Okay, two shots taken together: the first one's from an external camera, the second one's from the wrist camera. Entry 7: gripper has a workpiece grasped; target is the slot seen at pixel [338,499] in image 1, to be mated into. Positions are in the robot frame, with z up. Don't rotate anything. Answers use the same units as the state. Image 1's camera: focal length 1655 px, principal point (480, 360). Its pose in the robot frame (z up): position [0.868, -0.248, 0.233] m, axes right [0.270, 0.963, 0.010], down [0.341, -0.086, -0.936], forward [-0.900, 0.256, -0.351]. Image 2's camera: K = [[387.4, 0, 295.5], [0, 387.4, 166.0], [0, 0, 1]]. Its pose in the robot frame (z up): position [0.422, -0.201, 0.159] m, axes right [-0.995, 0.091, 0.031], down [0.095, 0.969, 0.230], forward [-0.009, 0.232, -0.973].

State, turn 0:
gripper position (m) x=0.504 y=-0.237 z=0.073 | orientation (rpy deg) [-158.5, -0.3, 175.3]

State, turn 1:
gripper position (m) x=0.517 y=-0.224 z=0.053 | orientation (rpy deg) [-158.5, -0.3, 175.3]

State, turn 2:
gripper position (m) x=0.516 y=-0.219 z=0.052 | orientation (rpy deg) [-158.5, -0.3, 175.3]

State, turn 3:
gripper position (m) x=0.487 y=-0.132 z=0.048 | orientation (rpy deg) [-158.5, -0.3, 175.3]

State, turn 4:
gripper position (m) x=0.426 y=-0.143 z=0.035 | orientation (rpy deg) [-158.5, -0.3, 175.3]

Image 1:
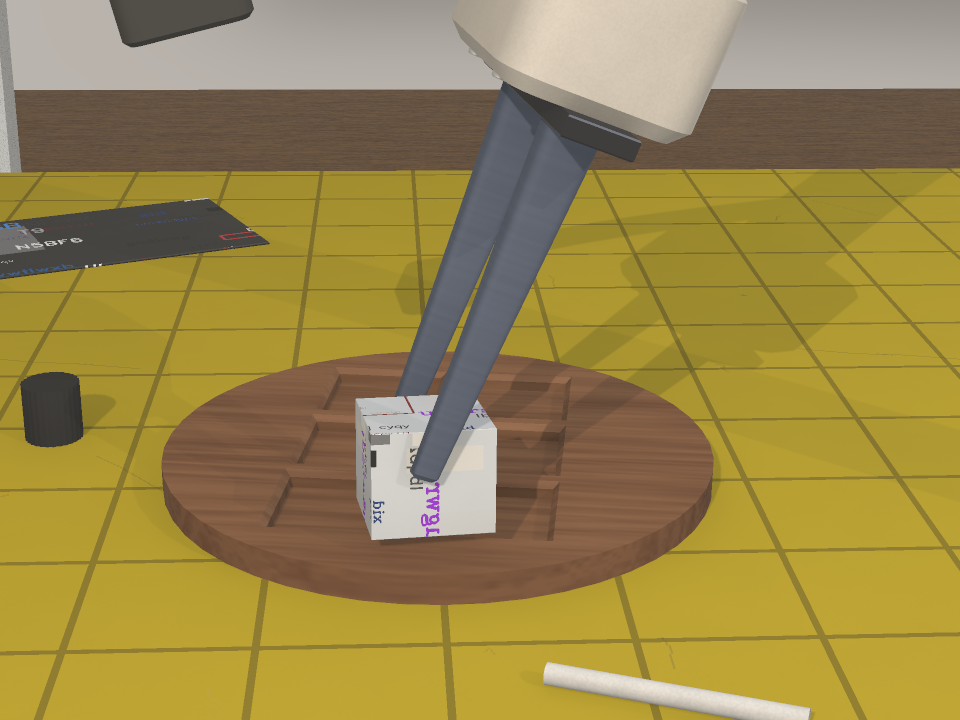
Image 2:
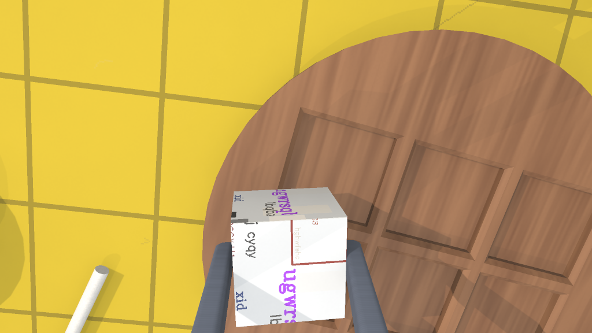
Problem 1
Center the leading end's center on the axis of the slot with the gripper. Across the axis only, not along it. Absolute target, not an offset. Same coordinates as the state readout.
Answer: x=0.402 y=-0.165 z=0.035
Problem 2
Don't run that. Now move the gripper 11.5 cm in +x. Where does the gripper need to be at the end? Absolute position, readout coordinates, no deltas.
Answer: x=0.541 y=-0.143 z=0.035
